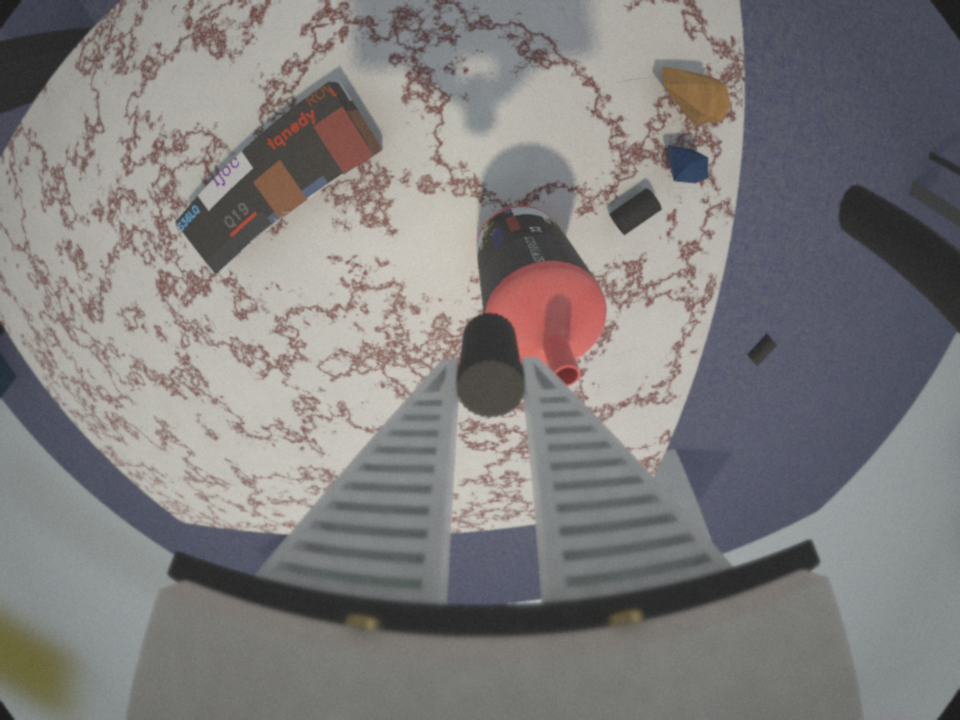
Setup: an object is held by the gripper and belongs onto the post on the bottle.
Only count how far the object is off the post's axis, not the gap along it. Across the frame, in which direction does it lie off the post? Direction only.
left

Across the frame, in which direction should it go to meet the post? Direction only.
right

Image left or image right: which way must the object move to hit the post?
Image right

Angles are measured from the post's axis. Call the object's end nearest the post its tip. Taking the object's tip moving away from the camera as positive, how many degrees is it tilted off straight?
11.9°

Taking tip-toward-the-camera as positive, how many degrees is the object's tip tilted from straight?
-11.9 degrees

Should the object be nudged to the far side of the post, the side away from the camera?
Yes

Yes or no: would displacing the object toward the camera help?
No
